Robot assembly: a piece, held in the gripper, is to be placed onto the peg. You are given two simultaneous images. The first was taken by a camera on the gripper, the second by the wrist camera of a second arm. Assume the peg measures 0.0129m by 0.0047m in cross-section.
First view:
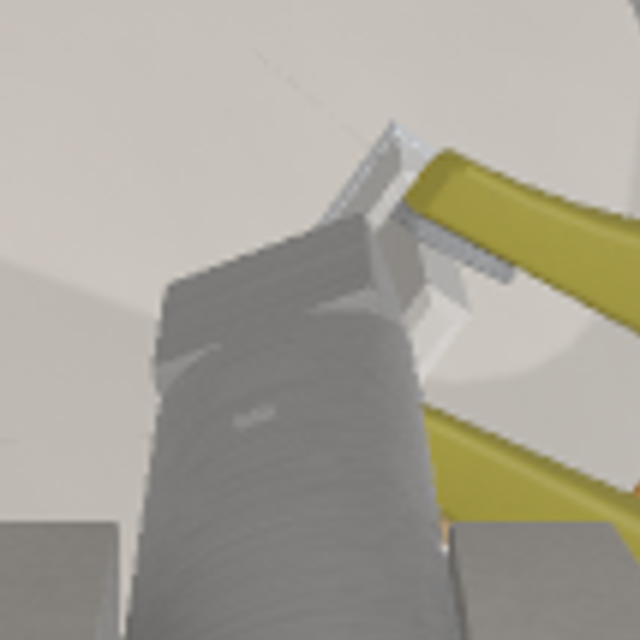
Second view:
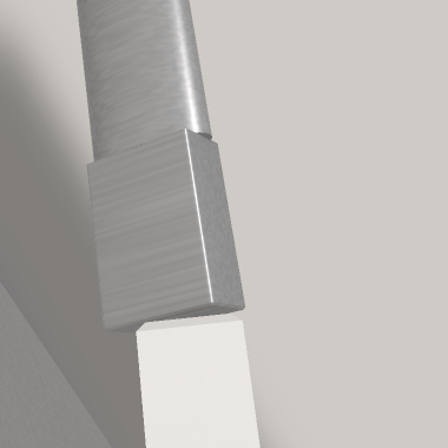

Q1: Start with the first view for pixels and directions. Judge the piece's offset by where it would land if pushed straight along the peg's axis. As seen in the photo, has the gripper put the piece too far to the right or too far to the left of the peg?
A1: It has put it too far to the left.
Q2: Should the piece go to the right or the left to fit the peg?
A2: It should go to the right.
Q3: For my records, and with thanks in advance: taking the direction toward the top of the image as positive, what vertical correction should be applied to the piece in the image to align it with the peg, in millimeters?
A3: -5.9 mm
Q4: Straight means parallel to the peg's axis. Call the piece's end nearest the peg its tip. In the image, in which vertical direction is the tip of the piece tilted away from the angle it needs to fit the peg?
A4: Up
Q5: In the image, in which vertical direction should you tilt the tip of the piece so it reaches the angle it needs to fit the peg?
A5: Down
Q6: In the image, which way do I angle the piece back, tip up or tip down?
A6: Tip down
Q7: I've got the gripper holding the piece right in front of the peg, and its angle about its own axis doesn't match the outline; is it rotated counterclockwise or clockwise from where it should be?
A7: It's rotated 34° clockwise from where it should be.
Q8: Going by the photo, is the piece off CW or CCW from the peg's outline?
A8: It's off 34° CW.
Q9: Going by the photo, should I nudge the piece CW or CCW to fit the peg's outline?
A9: Nudge it 34° CCW.
